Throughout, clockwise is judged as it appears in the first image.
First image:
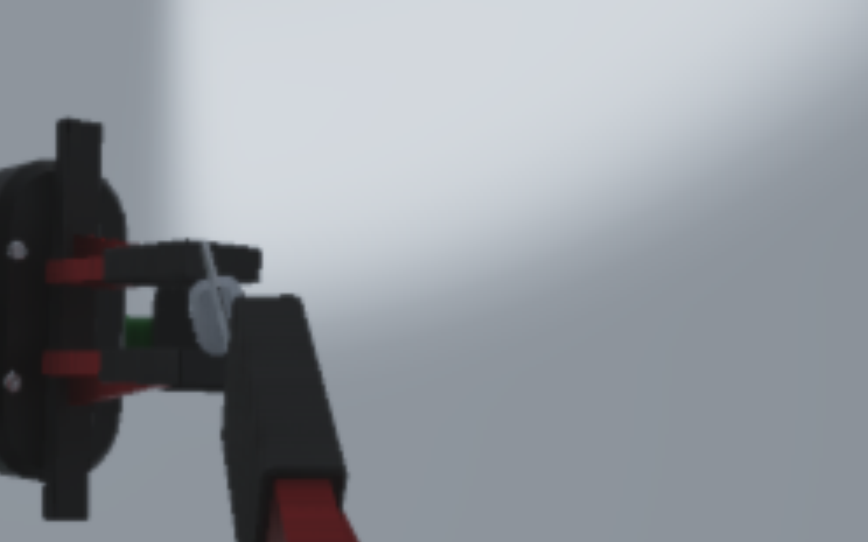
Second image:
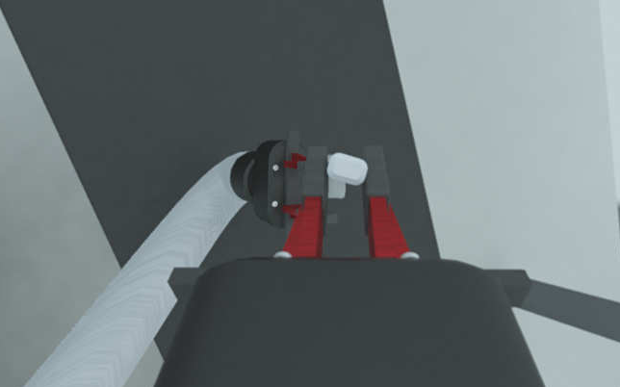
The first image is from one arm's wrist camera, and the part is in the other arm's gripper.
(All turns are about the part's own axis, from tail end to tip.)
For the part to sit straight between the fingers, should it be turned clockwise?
yes
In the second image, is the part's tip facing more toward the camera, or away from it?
away
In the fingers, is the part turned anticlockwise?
yes
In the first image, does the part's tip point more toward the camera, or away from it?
toward
